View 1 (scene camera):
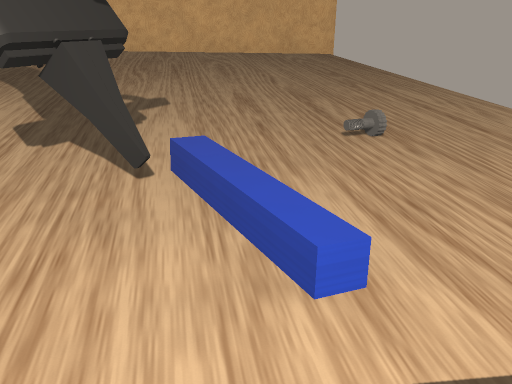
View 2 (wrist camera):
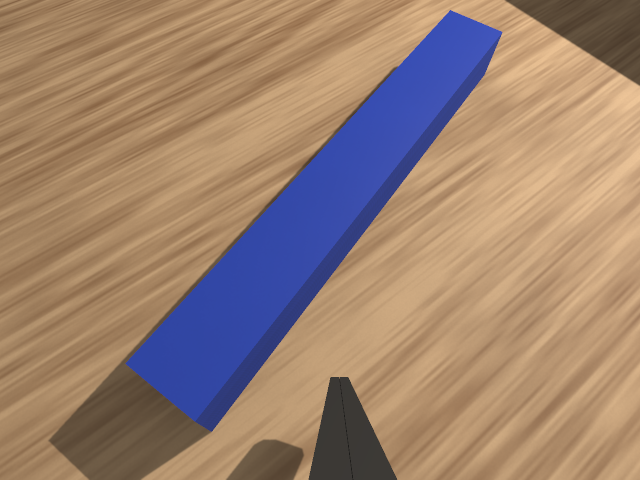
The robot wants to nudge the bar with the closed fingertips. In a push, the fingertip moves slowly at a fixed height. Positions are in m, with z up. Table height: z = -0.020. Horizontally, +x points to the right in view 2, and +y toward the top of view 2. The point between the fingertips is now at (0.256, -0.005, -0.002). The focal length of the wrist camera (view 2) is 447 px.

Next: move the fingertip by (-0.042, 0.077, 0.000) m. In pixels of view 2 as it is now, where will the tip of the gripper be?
(234, 202)

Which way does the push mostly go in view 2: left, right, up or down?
up

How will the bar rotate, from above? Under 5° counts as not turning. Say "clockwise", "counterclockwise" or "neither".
clockwise
